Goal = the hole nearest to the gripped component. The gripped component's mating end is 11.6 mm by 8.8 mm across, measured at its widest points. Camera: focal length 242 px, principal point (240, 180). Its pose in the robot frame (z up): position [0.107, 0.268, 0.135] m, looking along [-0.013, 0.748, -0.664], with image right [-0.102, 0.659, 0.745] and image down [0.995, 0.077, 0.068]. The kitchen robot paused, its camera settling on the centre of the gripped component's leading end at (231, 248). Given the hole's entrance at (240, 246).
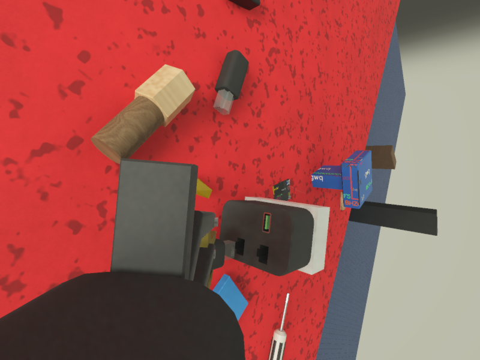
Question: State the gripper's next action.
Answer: Tilt the gripped component's rear end 3° to the far side, pivoting on its leading end. Then slide it straight in.
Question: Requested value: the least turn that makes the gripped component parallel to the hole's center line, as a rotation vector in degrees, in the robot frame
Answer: [4, 0, 0]
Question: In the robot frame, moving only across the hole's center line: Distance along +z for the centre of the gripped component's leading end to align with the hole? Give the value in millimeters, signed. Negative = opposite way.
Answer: 0
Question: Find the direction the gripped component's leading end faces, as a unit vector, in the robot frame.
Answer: [-0.01, 1.00, -0.07]
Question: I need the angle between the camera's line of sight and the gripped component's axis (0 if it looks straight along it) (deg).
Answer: 41°
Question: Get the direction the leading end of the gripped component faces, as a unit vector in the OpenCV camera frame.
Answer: [0.61, 0.06, 0.79]
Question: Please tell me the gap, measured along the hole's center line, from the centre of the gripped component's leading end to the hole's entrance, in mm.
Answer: 10 mm
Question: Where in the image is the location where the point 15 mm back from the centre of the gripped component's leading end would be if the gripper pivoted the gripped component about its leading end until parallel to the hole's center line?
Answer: (216, 251)
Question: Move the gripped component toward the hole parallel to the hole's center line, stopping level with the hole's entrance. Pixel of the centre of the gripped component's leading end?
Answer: (240, 247)
